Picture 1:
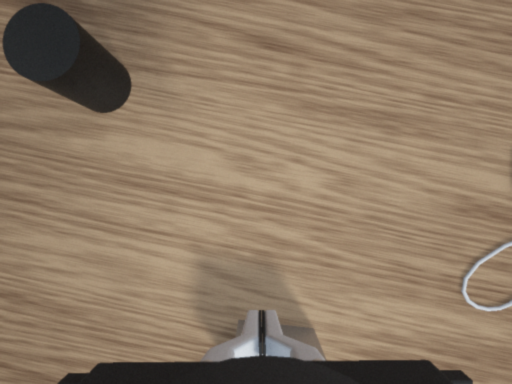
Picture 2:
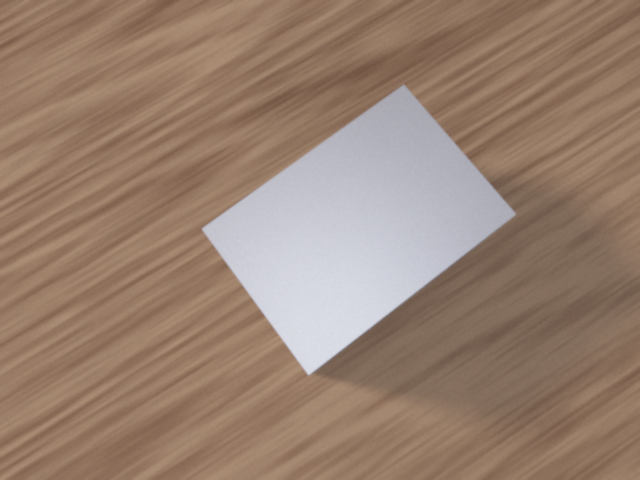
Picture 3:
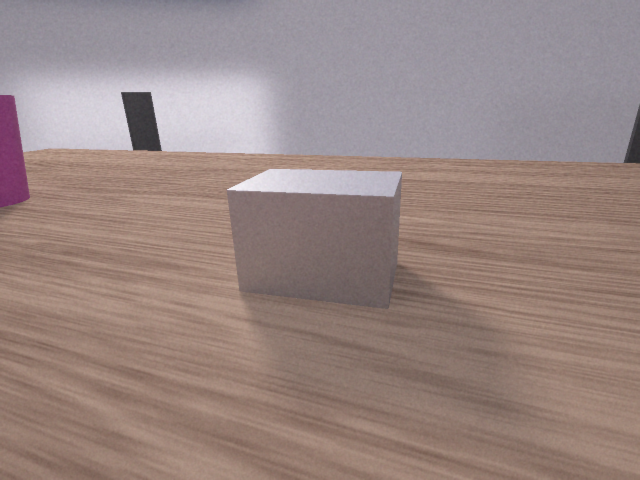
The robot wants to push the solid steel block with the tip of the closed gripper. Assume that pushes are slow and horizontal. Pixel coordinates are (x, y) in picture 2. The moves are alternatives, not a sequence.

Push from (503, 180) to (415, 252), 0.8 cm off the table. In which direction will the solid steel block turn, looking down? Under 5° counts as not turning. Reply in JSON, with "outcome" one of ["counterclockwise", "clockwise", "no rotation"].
{"outcome": "clockwise"}

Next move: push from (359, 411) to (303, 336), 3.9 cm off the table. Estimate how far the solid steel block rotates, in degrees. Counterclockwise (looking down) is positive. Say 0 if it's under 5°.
-16

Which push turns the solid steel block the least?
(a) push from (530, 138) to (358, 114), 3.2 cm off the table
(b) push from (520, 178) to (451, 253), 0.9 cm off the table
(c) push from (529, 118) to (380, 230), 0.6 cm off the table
(c)

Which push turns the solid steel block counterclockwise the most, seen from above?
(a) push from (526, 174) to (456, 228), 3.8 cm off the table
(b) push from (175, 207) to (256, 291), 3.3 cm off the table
(b)
